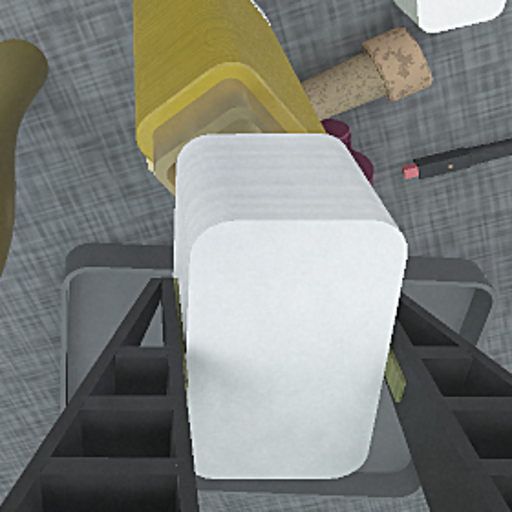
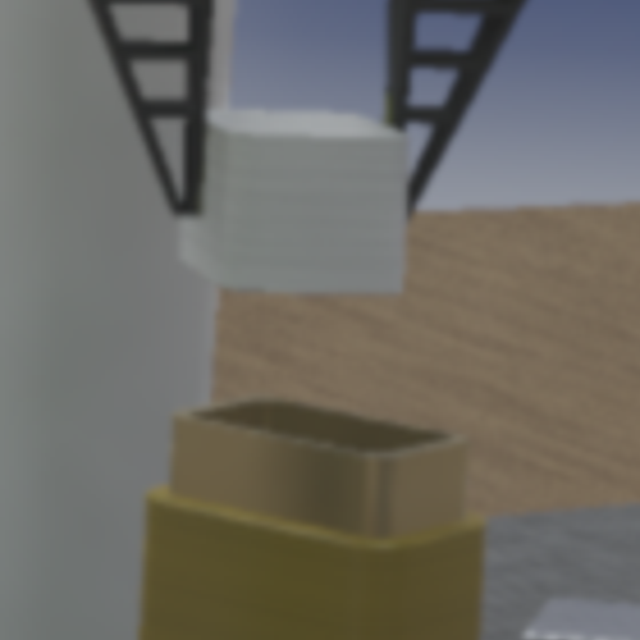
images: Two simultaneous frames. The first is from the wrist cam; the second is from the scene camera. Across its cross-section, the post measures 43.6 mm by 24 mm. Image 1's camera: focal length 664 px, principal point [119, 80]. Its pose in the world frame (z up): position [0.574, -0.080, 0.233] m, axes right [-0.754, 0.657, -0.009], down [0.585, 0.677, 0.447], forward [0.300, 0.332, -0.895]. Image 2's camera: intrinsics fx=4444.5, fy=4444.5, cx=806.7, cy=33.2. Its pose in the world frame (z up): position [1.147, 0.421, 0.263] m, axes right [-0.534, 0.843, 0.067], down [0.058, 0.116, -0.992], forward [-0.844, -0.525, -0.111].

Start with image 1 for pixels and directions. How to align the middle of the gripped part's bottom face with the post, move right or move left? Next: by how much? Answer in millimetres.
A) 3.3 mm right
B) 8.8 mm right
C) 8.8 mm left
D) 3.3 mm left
A
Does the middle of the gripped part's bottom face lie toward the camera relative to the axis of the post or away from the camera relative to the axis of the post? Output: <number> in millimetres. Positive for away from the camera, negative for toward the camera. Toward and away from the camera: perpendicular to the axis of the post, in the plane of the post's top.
-7.1
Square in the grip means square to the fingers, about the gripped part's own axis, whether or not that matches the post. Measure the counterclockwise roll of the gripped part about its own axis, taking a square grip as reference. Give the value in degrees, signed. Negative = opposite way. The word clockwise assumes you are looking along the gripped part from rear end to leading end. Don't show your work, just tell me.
0
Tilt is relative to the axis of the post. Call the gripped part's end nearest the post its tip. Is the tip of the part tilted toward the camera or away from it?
away
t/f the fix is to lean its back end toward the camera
false
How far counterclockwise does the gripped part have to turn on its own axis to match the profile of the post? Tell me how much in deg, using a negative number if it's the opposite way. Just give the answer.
41
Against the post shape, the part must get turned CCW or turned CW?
CCW
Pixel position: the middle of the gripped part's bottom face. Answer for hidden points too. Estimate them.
[254, 255]
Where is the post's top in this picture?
[258, 203]
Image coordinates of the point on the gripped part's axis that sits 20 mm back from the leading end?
[279, 341]
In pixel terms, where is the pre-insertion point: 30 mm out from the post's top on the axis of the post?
[290, 313]
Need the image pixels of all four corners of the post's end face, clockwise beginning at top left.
[146, 168], [242, 100], [364, 236], [271, 291]
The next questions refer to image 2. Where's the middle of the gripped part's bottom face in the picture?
[288, 276]
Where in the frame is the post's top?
[320, 425]
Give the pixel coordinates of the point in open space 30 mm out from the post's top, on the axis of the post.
[331, 235]
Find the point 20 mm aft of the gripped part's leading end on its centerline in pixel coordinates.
[294, 148]
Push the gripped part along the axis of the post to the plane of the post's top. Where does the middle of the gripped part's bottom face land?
[280, 417]
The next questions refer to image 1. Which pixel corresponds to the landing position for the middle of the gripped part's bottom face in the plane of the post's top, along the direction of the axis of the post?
[235, 179]
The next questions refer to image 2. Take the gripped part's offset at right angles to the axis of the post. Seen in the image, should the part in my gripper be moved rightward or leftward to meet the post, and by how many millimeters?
Rightward, 6.2 mm
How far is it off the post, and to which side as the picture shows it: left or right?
6.2 mm to the left
